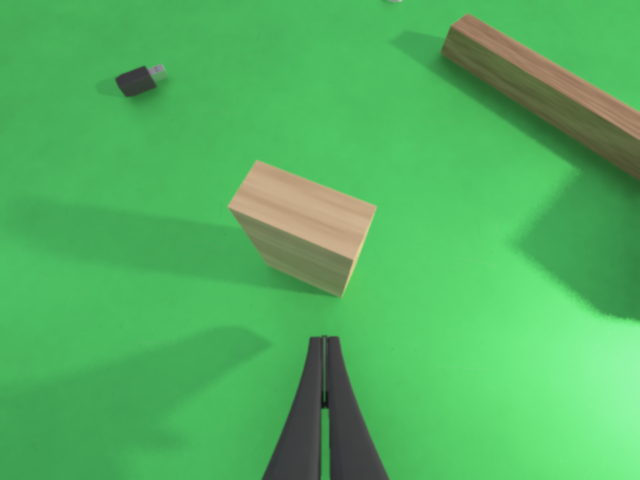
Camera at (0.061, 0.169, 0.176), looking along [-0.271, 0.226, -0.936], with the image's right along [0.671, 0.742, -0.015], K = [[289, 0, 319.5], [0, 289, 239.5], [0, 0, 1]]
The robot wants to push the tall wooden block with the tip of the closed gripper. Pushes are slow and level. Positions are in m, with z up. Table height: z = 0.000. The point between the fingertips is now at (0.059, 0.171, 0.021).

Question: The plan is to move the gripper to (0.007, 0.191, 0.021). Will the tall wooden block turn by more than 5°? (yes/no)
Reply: yes
